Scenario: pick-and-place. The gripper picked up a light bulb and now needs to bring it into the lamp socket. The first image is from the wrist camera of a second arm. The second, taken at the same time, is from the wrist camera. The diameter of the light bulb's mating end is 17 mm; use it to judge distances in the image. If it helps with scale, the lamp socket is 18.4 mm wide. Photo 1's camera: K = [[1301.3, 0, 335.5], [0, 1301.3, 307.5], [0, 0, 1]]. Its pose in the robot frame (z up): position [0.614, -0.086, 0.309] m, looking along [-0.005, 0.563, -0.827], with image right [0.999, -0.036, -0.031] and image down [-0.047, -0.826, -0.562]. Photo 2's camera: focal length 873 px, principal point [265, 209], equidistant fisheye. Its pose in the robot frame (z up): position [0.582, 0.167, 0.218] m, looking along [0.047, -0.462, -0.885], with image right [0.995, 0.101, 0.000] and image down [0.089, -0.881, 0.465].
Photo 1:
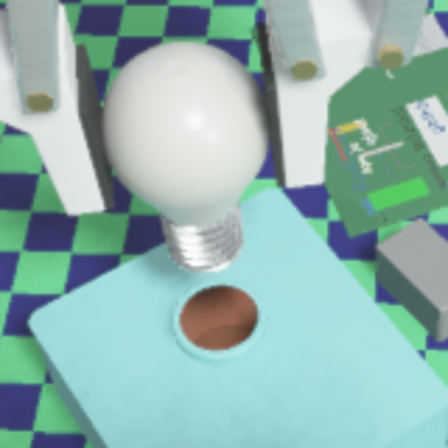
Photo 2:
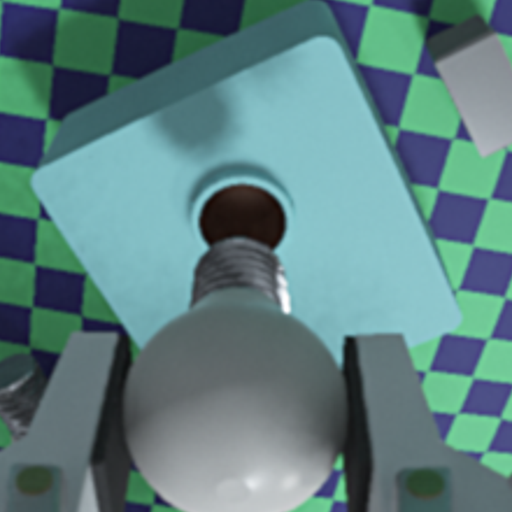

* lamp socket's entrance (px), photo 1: [219, 317]
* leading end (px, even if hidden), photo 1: [206, 244]
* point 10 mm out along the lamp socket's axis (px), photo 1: [214, 292]
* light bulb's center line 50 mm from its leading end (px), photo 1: [177, 78]
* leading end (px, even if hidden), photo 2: [239, 277]
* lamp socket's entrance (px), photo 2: [242, 223]
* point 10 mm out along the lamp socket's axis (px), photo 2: [241, 248]
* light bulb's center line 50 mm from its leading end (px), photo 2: [234, 476]
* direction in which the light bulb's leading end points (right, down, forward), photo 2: [-0.01, -0.46, 0.89]
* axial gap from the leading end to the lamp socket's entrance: 24.6 mm
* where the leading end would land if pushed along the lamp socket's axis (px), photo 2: [242, 212]
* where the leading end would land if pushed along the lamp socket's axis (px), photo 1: [218, 308]

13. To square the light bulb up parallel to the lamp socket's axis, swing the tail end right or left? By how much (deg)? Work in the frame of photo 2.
left, 1 degree

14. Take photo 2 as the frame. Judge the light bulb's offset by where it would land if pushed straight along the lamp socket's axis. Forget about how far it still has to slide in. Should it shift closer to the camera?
No

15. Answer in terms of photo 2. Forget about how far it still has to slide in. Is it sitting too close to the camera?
Yes

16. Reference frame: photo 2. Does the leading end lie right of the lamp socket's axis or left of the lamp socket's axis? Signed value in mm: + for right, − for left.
-0.1

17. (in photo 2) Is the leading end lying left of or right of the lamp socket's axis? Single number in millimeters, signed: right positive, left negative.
-0.1
